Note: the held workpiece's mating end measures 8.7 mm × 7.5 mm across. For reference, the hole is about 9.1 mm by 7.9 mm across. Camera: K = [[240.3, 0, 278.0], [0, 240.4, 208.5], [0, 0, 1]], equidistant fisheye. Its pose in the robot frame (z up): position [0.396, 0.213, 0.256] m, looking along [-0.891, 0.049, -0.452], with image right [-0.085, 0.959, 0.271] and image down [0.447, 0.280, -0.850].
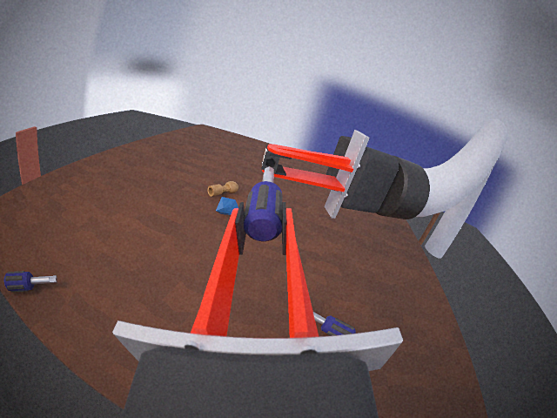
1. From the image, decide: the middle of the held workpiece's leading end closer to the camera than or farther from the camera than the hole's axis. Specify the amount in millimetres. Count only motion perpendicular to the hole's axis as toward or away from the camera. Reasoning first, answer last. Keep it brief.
Leading end at (269, 170), hole at (270, 163)
Gap along the axis ≈ 11.7 mm
Pushed straight in, it lands at (269, 166)
Its miss has a component of 2.3 px farther from the camera
Scale that way ≈ 1.06 px/mm
Offset = 2.3 / 1.06 = 2.2 mm
Final answer: farther, 2.2 mm

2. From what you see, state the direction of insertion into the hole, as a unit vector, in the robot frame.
[-0.99, -0.11, 0.04]

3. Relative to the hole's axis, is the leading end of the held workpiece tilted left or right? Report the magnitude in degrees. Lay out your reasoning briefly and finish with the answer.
Leading end at (269, 170)
50 mm back along its center line: (265, 202)
If it were straight, that would be at (267, 198)
The difference has a component of 1.4 px left
At about 1.52 px/mm, that's 1.4 / 1.52 = 0.9 mm
Its tail end leans asin(0.9 / 50) = 1° that way, so its leading end points right
Final answer: right, 1 degree

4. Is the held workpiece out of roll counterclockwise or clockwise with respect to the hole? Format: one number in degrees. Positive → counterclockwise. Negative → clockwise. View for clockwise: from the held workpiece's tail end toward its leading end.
+11

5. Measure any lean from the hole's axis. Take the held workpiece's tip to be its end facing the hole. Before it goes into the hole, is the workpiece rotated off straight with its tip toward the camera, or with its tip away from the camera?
It's rotated with its tip toward the camera.

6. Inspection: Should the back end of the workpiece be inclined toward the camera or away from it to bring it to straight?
The back end should be inclined 3° toward the camera.
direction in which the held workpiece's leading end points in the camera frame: [0.02, -0.56, 0.83]
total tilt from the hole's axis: 4 degrees
